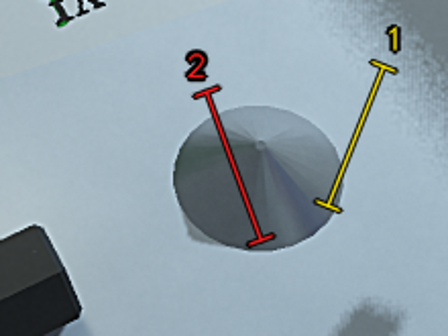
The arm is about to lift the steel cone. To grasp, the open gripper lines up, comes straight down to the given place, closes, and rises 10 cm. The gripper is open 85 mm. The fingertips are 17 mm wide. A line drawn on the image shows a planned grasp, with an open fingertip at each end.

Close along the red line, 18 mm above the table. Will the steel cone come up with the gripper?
No.
